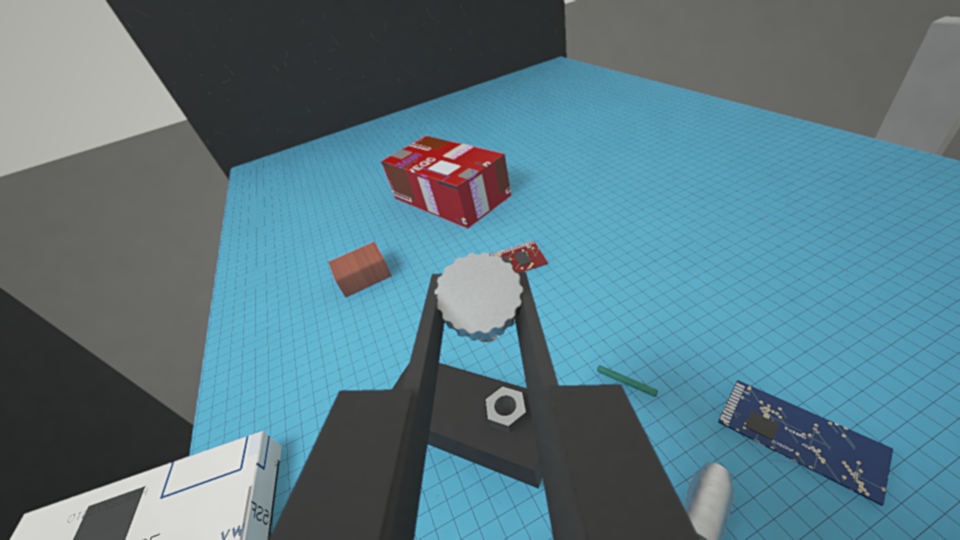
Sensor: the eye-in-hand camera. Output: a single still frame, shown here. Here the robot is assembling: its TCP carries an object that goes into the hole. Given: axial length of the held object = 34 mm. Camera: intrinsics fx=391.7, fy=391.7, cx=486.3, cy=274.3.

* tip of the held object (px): [486, 329]
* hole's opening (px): [505, 405]
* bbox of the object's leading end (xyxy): [472, 316, 500, 342]
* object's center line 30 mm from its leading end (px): [479, 296]
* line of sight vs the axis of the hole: 30°
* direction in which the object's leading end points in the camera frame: [0.06, 0.44, 0.90]
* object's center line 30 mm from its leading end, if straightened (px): [468, 265]
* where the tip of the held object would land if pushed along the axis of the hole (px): [510, 415]
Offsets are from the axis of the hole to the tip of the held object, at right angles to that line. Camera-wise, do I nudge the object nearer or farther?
farther
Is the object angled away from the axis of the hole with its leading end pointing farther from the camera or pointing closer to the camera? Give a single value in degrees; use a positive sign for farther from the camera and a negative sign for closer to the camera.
23
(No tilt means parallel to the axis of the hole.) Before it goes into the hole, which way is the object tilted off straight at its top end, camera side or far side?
Camera side
